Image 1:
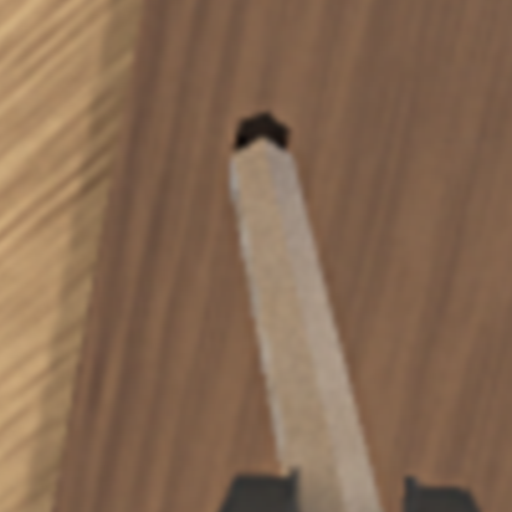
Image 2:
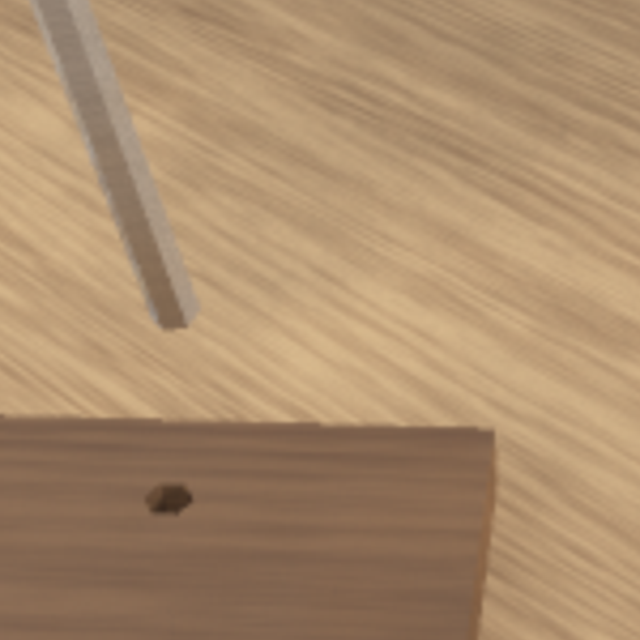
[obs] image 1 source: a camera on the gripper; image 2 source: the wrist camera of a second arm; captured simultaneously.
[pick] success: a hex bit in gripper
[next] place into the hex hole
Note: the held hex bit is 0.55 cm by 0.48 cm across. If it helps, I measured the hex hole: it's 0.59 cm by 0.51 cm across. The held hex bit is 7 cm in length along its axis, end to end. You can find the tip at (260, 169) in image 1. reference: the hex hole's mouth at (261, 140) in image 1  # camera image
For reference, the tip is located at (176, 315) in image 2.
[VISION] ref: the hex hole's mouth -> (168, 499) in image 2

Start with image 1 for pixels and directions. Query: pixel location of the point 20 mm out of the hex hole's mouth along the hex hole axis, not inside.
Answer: (253, 196)

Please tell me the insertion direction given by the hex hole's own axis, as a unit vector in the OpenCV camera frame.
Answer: [0.09, -0.34, 0.94]

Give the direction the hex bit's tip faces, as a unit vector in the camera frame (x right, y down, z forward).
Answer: [-0.03, -0.46, 0.89]

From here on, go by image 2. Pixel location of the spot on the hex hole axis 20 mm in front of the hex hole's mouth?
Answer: (145, 365)

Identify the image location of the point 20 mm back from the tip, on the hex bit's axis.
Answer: (127, 183)

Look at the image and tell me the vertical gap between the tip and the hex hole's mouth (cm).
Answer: 2.73

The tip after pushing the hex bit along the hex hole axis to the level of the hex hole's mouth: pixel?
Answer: (207, 500)

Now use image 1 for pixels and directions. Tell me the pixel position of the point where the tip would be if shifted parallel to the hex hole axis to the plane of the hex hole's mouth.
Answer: (271, 95)

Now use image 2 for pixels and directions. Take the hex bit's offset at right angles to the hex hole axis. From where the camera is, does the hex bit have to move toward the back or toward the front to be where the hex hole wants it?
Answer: back

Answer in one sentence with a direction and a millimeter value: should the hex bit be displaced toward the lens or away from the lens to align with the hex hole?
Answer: It should be displaced 1.4 mm away from the lens.

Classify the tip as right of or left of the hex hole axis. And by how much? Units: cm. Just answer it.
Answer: 0.43 cm right

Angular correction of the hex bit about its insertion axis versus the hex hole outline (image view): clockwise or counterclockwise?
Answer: clockwise

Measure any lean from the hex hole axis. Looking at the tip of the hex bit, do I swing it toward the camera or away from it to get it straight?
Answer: Toward

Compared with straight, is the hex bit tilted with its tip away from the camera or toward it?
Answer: It's tilted with its tip away from the camera.

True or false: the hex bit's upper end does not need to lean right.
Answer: false

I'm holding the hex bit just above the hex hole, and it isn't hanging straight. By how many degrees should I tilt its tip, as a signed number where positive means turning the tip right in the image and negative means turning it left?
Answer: -8°

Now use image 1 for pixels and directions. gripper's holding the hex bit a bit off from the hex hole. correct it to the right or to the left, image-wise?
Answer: to the left
